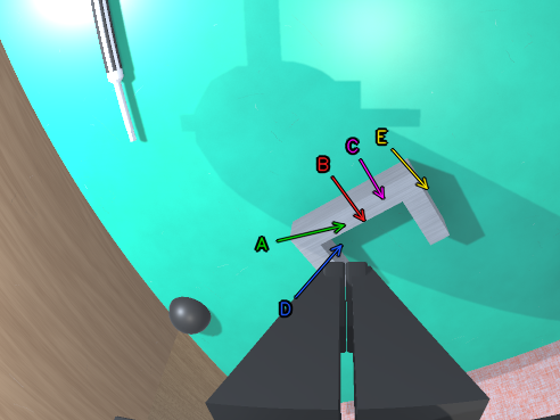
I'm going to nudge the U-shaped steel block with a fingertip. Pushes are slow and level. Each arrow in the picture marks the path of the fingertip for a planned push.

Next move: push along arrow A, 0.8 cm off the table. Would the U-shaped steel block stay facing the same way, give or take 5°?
Yes.

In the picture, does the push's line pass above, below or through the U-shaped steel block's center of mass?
Through it

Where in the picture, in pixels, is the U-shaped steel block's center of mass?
[364, 221]

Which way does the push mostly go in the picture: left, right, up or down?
right

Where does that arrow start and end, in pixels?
From [277, 240] to [343, 225]
